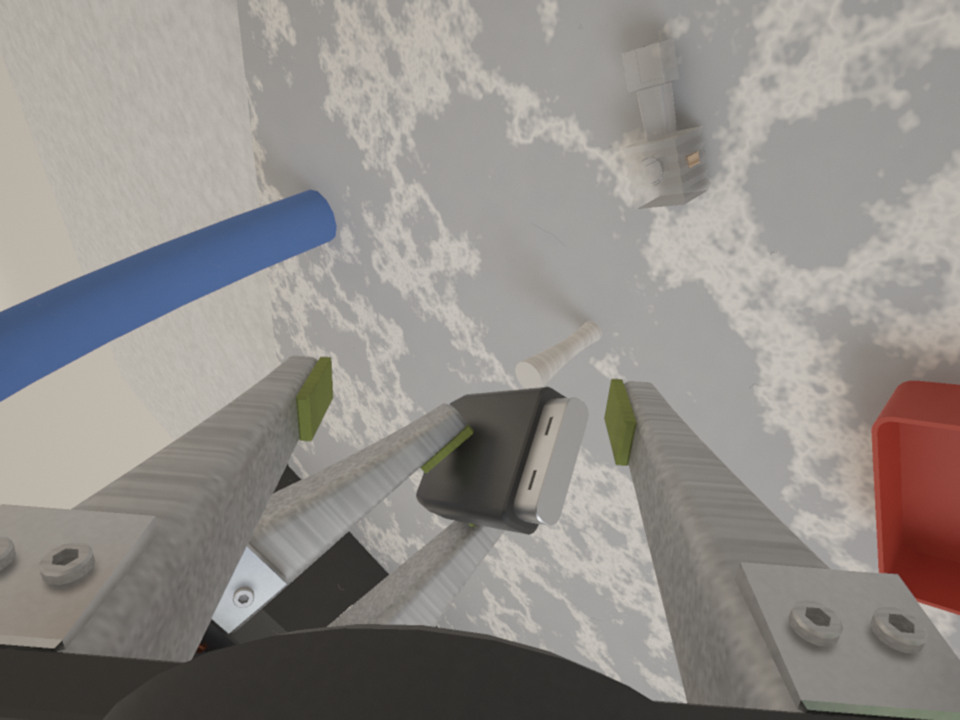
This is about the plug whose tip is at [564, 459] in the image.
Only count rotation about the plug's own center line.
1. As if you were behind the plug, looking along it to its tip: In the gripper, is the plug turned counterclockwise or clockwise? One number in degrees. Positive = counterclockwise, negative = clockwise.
-21.9
